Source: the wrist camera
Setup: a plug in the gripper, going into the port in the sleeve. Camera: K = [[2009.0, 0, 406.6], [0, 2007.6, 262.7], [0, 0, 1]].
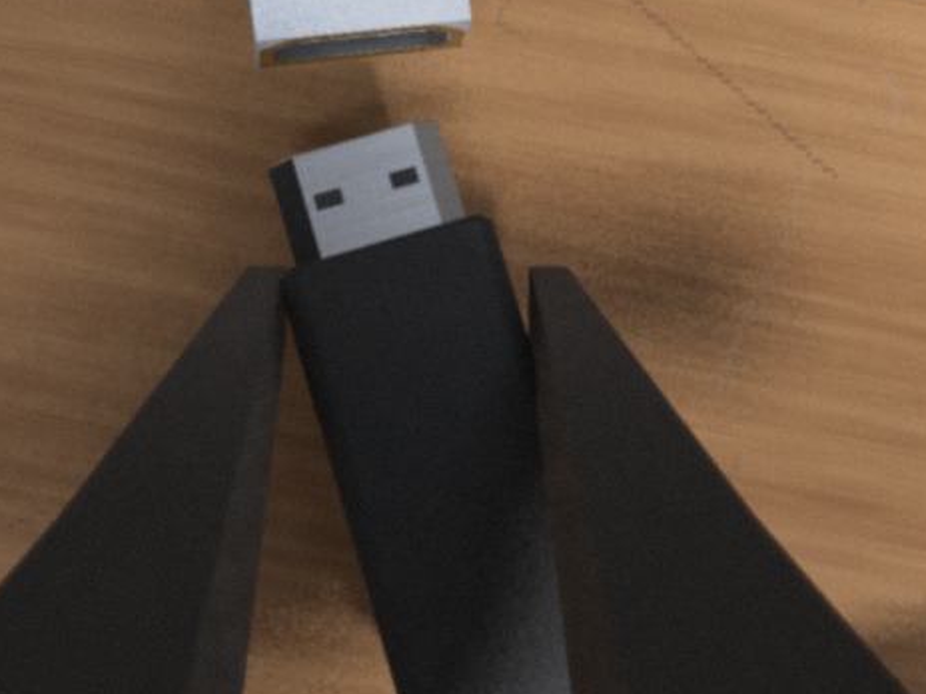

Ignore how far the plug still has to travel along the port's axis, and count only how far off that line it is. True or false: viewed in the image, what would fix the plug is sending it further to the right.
True
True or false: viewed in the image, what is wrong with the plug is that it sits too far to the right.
False
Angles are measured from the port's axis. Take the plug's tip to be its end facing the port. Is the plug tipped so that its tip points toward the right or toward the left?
Its tip points toward the left.
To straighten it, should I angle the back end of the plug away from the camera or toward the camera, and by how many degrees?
Toward the camera, 2 degrees
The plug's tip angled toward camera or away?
toward
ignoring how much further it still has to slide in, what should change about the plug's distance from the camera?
make it closer
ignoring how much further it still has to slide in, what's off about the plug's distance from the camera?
it's too far
